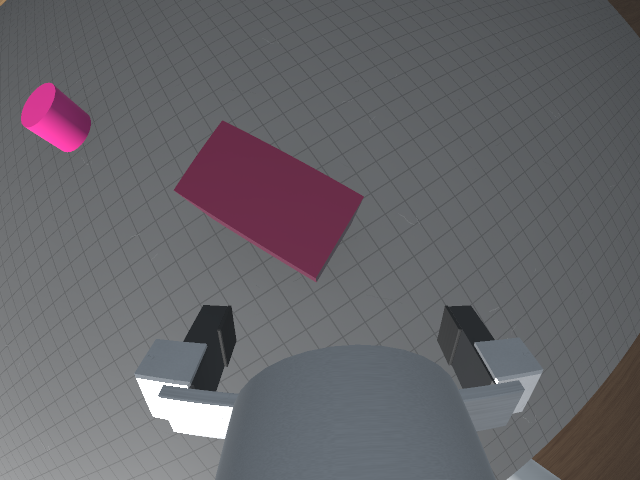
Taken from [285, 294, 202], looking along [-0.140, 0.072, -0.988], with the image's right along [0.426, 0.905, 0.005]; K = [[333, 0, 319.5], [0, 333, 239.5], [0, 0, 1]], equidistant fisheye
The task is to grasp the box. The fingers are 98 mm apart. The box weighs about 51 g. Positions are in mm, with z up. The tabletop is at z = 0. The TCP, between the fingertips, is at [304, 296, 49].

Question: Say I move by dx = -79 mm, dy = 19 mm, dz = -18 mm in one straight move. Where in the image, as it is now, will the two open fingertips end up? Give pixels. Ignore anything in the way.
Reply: [218, 175] and [394, 176]

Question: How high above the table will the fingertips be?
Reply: 31 mm

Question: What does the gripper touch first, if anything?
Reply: The box

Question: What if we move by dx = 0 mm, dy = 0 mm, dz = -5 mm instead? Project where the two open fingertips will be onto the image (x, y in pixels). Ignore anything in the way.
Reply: [236, 322] and [437, 322]

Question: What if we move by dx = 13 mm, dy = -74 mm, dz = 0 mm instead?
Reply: [126, 394] and [311, 414]
